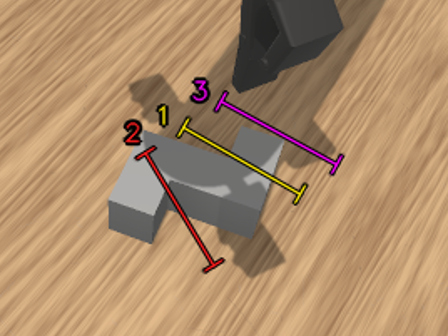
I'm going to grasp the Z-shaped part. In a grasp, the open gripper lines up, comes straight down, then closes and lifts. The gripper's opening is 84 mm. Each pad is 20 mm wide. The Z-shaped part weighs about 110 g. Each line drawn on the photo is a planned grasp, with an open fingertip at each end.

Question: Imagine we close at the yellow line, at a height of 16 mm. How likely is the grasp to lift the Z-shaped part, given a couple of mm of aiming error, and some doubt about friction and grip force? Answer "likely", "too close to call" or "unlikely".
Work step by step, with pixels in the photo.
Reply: Open fingertips: (183, 127) and (300, 194)
Way in: clear.
The fingers overlap it by 18 mm from their tips.
Width at the pads: 34 mm
Once gripped, the pads press on it head-on.
Weight: about 110 g
Center of mass: (197, 184), 38 mm horizontally from the middle of where it's gripped
The pads can hold that.
Answer: likely
